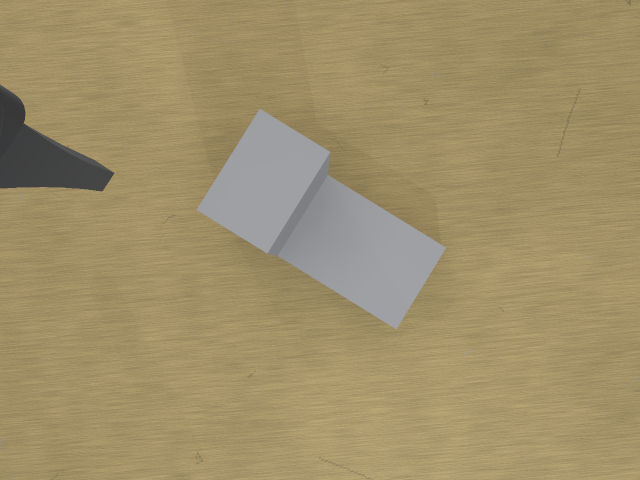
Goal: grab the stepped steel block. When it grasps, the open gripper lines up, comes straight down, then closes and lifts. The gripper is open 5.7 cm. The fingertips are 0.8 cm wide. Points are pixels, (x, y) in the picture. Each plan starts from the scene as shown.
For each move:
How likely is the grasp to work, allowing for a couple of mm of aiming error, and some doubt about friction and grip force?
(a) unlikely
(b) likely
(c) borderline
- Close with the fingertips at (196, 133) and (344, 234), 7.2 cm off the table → a
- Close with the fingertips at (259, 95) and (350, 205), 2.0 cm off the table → a
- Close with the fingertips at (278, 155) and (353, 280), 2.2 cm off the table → a
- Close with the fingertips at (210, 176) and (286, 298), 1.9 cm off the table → a
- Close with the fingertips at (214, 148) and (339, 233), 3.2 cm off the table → b
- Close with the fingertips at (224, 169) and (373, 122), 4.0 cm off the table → a
